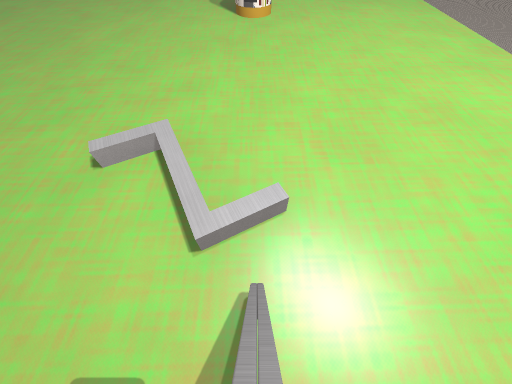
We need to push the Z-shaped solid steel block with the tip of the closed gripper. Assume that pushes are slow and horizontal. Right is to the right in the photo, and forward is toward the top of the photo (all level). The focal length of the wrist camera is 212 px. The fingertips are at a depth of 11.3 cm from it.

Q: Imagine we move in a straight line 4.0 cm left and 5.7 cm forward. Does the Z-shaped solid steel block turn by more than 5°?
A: No
